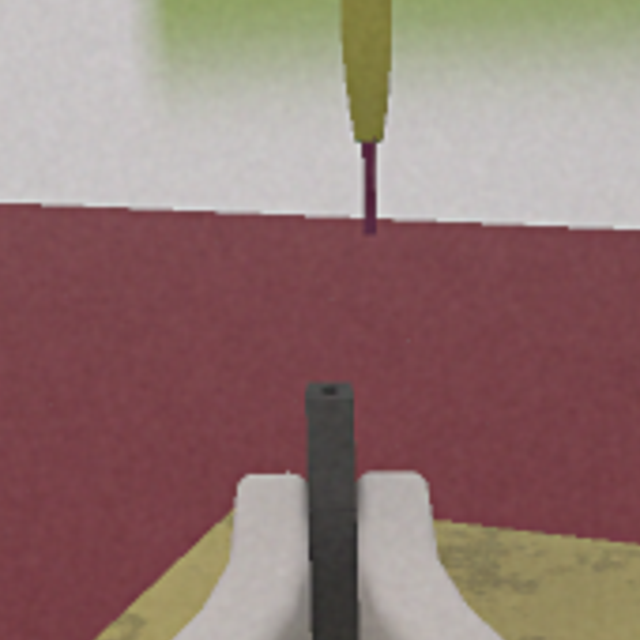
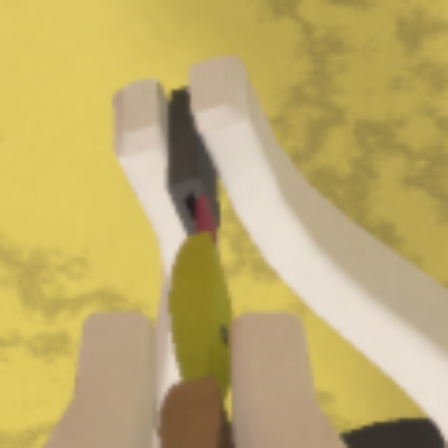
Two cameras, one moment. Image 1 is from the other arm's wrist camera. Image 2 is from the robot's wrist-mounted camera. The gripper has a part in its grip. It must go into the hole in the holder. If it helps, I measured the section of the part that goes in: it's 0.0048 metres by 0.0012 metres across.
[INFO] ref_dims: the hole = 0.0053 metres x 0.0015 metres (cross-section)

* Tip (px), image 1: (370, 235)
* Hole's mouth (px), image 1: (329, 390)
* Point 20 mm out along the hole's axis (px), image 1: (323, 173)
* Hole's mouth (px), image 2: (193, 208)
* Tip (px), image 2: (205, 209)
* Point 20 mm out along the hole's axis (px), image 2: (192, 307)
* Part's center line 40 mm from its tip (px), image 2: (199, 424)
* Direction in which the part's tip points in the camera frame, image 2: [0.12, -0.41, 0.90]
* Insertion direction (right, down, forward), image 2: [0.10, -0.48, 0.87]
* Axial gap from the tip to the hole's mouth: 13.4 mm
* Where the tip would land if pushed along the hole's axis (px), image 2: (204, 147)
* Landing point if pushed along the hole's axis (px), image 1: (373, 374)

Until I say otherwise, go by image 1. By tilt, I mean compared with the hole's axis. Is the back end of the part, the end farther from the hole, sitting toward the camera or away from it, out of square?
Away from it

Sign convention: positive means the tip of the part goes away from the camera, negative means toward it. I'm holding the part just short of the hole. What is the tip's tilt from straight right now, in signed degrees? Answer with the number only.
-4

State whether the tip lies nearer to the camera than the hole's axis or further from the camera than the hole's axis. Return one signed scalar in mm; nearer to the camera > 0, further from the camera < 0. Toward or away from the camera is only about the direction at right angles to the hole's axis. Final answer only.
-8.0

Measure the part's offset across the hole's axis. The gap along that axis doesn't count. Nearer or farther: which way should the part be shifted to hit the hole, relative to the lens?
Nearer

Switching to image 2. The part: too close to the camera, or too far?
Too close

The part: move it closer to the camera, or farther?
Farther
